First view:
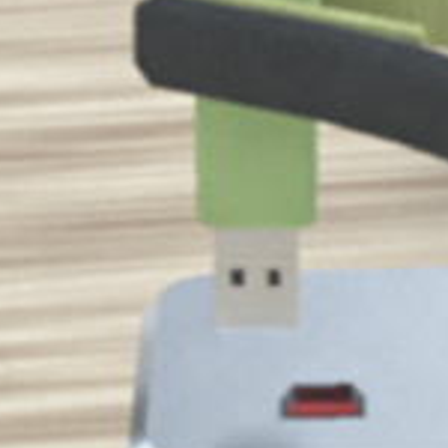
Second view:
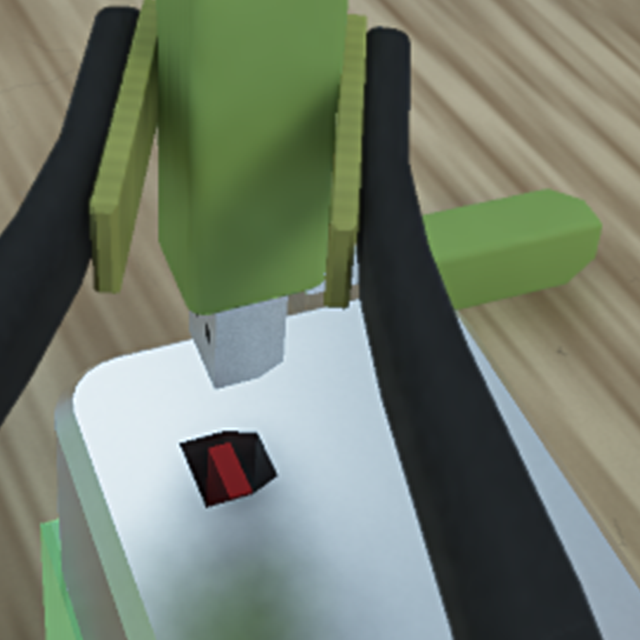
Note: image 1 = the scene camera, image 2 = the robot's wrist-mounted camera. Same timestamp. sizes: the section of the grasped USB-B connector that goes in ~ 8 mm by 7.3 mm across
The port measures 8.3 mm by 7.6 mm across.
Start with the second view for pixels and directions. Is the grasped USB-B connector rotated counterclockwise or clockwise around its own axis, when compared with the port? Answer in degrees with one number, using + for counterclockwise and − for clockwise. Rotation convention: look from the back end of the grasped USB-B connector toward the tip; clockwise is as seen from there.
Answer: -1
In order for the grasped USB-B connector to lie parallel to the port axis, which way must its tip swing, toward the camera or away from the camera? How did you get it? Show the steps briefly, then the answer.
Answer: If it were straight, the grasped USB-B connector would be seen about 45° from end-on
It's seen about 42° from end-on
Its back end leans 45 - 42 = 3° toward the camera, so its tip points away from the camera
Answer: Toward
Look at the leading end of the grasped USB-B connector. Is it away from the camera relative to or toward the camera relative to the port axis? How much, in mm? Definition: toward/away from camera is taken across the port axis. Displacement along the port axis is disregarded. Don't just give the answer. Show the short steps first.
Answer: The second view: tip at [237, 351], port at [230, 464]
The first view: tip at [256, 313], port at [322, 401]
Let g be the gap along the axis, d the offset away from the second view's camera, and s the offset to the right in the second view
s ≈ 0.1 mm
In the second view it looks 10.5 mm out along the axis: 0.65 g + 0.76 d = 10.5
In the first view it looks -6.1 mm across the axis (right is positive): -0.92 d + 0.38 s = -6.1
Solving: g = 8.4 mm, d = 6.7 mm
Answer: 6.7 mm away
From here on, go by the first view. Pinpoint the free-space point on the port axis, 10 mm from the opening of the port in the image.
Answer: [320, 308]
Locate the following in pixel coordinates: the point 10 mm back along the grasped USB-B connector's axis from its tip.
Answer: [257, 219]
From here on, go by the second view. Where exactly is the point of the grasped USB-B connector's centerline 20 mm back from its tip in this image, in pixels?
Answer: [243, 198]
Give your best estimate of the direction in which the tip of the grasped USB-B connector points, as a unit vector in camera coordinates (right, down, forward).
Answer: [-0.10, 0.80, 0.60]
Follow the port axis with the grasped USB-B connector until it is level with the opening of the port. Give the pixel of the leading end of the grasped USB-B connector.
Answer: [234, 411]
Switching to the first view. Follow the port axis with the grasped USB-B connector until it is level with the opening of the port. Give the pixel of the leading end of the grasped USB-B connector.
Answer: [259, 390]
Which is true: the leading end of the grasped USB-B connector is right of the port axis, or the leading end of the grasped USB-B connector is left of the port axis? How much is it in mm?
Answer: 6.1 mm left
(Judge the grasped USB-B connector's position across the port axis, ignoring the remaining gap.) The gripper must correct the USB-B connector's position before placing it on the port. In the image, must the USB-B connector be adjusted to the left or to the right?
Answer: To the right
